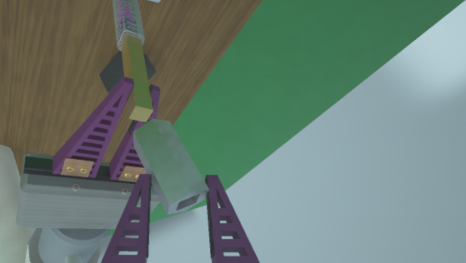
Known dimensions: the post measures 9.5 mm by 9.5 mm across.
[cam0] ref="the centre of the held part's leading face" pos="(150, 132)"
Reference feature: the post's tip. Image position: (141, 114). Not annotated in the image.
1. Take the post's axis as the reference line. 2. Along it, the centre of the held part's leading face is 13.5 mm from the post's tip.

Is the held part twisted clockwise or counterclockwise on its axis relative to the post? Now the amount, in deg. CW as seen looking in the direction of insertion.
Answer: Counterclockwise, 21°
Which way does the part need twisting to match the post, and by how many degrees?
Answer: Clockwise, 21°
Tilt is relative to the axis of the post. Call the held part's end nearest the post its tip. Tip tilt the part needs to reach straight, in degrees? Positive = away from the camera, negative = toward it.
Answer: +3°
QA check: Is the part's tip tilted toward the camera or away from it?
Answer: The tip is tilted 3° toward the camera.
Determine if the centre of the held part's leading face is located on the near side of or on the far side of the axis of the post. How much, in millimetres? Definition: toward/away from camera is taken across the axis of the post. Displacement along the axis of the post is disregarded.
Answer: Near side, 1.7 mm
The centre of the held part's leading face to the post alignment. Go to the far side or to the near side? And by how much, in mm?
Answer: Far side, 1.7 mm
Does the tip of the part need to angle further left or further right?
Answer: Further right
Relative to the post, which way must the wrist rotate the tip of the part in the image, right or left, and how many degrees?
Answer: Right, 16 degrees
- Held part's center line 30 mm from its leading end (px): (179, 185)
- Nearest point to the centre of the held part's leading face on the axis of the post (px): (144, 136)
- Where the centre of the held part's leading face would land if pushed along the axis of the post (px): (147, 111)
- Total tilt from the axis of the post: 16°
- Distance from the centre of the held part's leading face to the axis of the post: 3.8 mm
